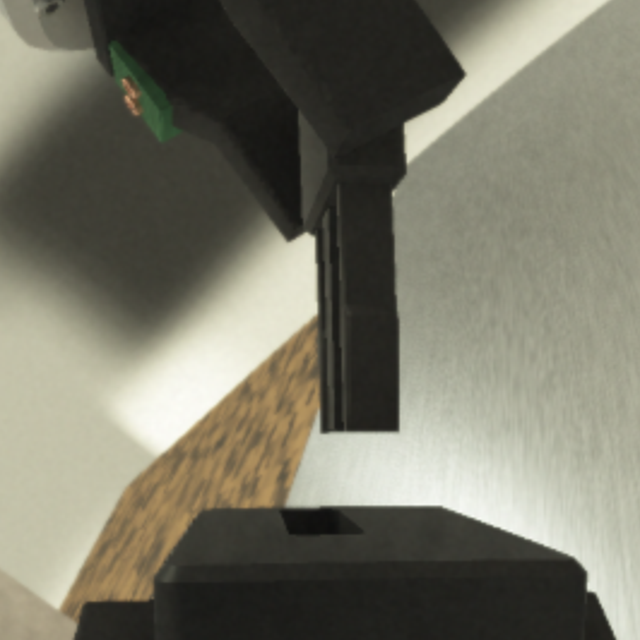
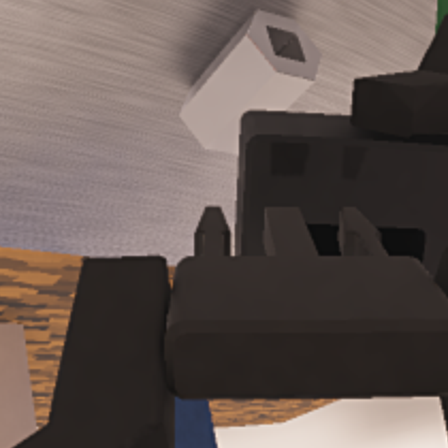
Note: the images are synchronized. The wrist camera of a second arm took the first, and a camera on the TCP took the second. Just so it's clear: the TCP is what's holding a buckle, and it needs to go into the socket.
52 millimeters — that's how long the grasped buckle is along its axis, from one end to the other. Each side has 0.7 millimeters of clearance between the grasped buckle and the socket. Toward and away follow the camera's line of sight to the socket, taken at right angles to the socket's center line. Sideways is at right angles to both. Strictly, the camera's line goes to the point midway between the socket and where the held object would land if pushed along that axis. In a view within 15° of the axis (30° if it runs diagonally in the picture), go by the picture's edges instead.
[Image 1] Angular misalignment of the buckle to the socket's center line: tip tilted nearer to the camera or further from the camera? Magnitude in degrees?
0°
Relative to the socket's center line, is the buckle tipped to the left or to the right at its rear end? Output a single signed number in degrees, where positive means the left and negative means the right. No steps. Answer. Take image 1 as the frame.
0
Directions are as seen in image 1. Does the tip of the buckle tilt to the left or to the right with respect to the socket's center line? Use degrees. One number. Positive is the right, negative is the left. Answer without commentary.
0
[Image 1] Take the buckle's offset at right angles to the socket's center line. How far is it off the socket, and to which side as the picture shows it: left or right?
5 mm to the right
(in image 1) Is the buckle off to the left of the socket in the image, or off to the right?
It's off to the right.
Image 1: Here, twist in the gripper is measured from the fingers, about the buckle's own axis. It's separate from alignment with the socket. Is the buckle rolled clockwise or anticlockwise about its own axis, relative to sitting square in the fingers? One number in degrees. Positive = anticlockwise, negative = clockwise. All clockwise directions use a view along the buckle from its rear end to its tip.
-2
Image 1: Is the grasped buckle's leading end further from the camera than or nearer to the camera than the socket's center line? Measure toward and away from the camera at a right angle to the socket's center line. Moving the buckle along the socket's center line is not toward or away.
Further
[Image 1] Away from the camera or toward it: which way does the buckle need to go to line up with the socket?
toward
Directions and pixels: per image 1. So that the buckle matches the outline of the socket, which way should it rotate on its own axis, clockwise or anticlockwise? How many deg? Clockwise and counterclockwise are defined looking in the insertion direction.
Clockwise, 2°
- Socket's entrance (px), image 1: (316,519)
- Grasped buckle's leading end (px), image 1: (355,432)
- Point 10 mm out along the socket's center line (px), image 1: (315,432)
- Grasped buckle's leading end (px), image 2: (280,223)
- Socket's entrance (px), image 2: (348,245)
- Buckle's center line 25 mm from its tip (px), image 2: (296,274)
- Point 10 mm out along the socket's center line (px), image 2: (357,262)
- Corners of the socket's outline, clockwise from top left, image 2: (269,221), (426,229), (421,267), (267,261)
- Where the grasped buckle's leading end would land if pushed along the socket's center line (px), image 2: (276,208)
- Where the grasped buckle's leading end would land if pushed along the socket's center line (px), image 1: (356,508)
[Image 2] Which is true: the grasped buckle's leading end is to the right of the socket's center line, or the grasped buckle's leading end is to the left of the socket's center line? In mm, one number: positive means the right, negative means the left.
-9
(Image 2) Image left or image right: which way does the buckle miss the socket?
Image left
